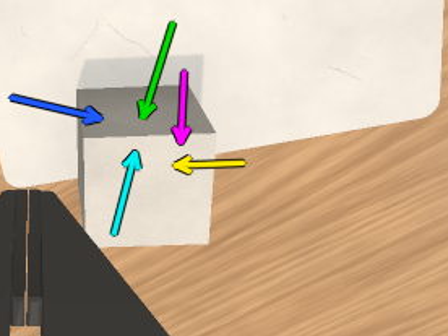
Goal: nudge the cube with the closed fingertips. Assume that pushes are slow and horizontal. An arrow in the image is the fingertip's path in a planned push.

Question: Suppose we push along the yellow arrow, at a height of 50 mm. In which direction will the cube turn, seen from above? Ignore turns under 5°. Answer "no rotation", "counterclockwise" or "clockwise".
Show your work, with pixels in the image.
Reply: The push goes from (243, 163) to (176, 165).
In the image, it goes mostly left.
The center of mass is at (139, 162). Projected to the push's height, it's at (144, 179).
The push's line passes above the center of mass.
Pushing left, above the center of mass, turns it counterclockwise.
Answer: counterclockwise
